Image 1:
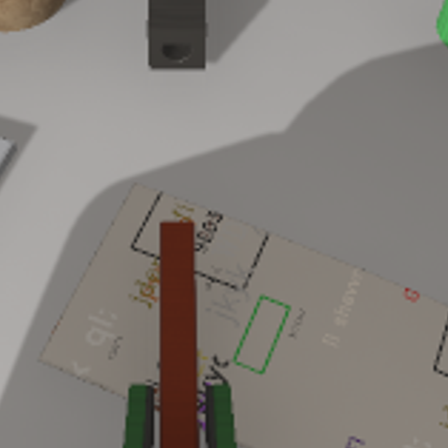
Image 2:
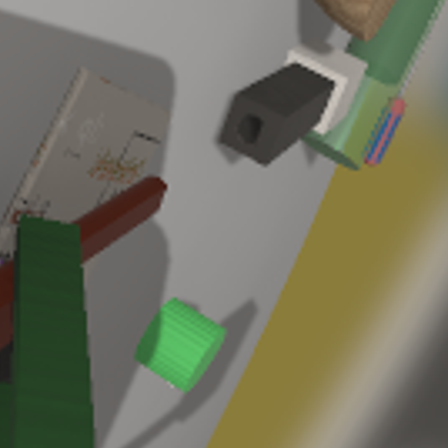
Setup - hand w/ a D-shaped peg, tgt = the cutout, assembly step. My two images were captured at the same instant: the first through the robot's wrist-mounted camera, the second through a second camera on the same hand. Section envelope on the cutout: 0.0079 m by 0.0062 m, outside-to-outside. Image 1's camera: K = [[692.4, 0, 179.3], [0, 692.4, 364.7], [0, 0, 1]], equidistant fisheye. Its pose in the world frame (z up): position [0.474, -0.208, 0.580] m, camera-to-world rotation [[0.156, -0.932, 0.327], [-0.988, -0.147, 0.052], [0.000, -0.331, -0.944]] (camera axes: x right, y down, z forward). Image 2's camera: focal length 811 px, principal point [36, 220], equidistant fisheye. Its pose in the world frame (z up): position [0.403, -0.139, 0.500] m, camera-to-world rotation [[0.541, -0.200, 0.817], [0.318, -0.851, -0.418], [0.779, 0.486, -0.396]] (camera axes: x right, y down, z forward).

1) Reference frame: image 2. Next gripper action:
It's lined up and straight, so push it straight in.
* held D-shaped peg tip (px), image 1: [177, 226]
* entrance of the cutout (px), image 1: [176, 50]
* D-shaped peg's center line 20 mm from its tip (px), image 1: [178, 311]
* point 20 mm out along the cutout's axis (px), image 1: [177, 107]
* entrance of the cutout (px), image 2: [251, 129]
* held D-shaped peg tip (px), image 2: [154, 193]
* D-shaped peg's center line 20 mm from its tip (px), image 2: [102, 227]
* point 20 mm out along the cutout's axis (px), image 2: [220, 150]
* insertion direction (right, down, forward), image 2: [0.58, -0.33, 0.74]
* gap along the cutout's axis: 53.7 mm
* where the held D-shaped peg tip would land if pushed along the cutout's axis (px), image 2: [251, 129]
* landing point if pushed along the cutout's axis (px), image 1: [176, 50]
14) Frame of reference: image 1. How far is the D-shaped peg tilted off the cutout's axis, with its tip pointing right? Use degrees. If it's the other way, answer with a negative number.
-0.4
